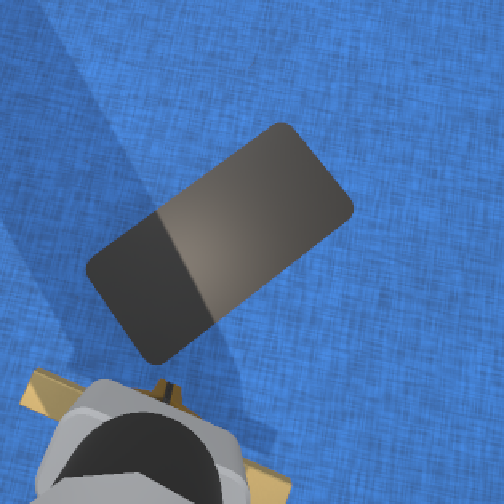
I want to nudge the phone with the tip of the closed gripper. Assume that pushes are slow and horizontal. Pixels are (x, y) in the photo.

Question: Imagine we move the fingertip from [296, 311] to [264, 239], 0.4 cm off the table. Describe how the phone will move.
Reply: It slides, and turns counterclockwise by about 20° (seen from above).
